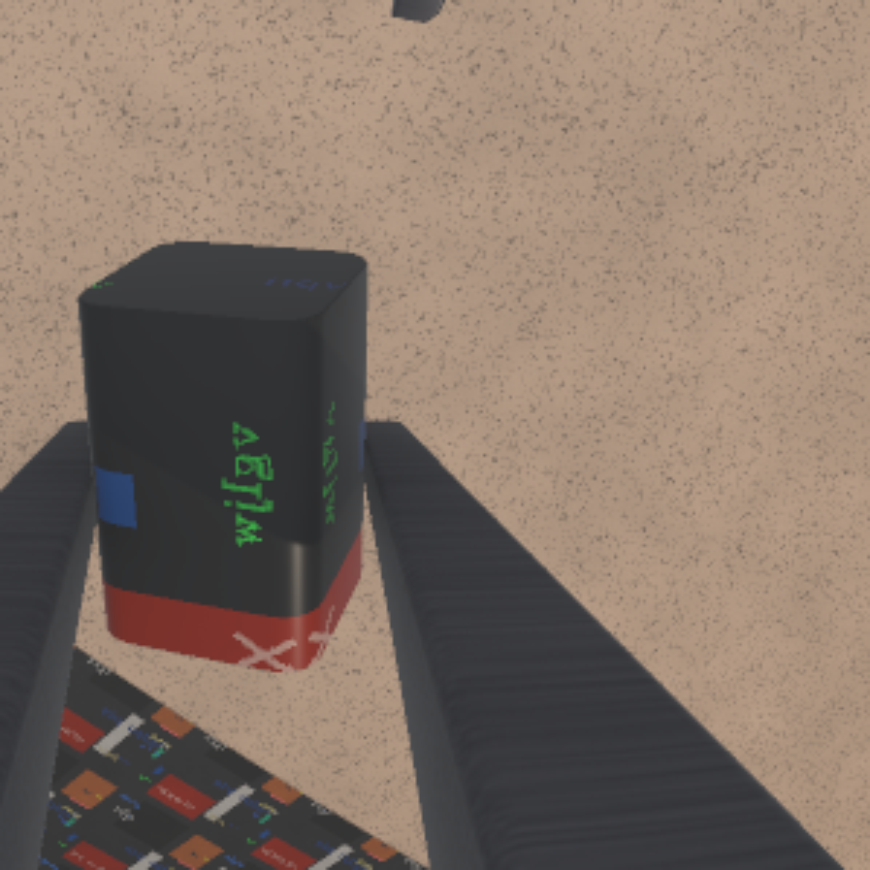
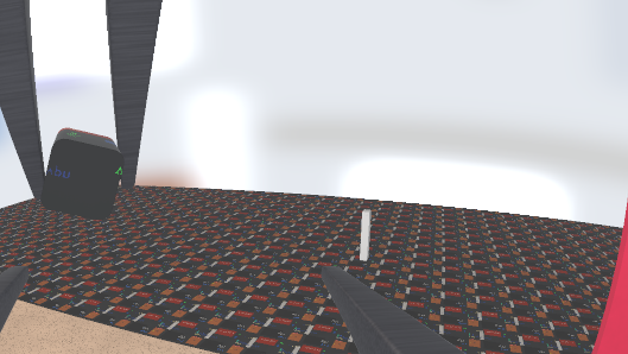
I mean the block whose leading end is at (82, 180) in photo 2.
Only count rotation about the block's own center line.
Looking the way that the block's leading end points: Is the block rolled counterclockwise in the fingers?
Yes
